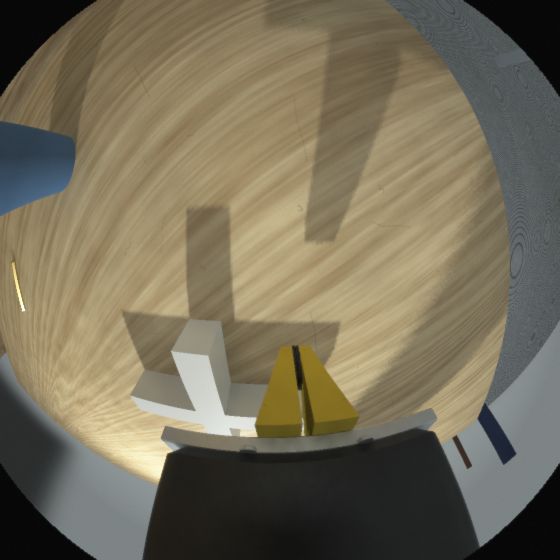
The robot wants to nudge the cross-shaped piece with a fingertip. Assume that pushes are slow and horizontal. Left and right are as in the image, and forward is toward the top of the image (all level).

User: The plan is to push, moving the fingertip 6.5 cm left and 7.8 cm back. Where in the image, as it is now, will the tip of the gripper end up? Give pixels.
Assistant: (204, 420)

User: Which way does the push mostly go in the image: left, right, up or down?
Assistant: left

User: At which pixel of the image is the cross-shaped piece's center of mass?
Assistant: (216, 404)

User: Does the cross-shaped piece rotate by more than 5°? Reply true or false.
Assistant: false
